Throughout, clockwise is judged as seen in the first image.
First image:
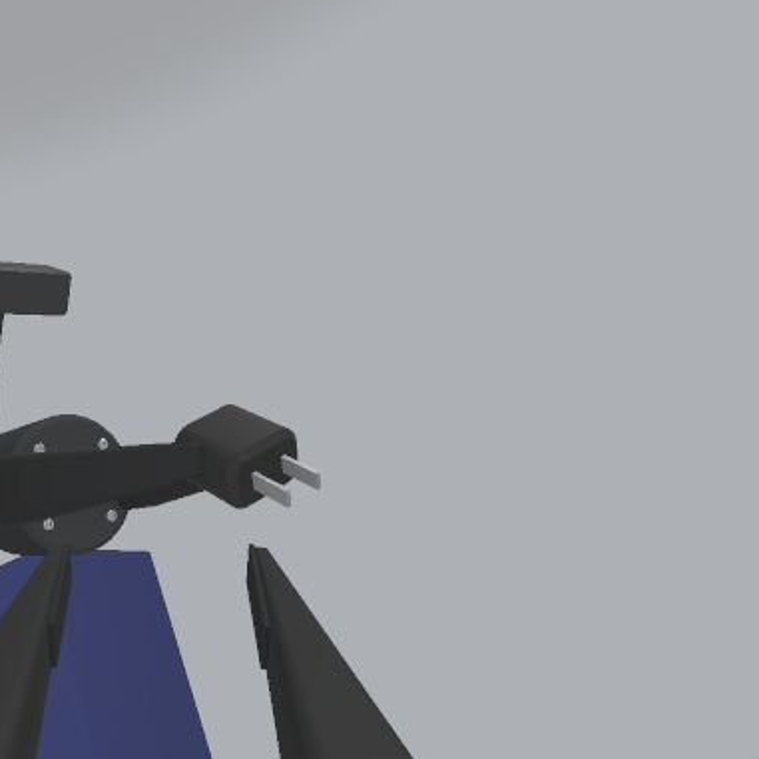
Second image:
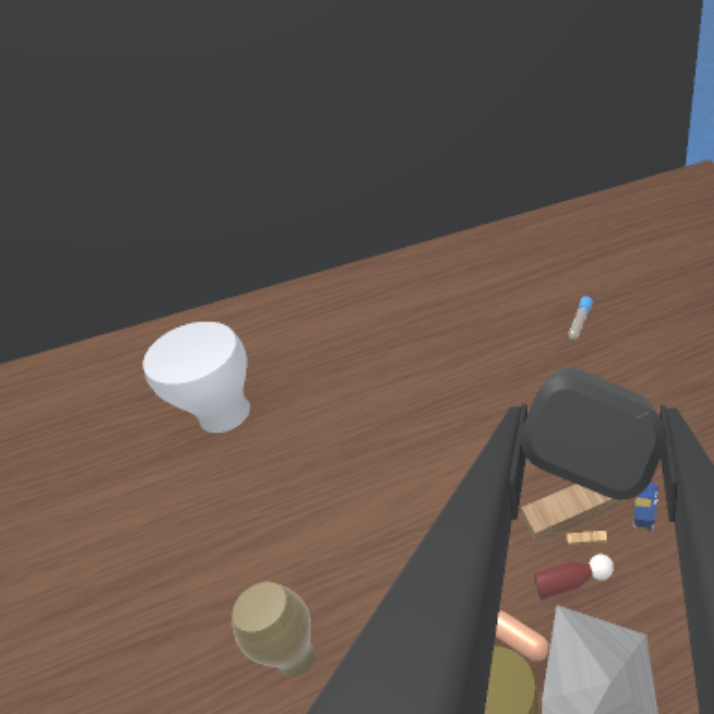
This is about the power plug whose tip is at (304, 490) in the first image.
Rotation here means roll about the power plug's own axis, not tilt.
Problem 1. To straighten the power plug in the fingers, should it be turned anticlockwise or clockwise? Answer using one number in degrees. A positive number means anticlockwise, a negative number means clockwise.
-22
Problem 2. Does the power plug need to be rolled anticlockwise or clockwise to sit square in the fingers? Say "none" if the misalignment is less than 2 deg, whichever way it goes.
Clockwise
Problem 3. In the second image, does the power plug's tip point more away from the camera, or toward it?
Away
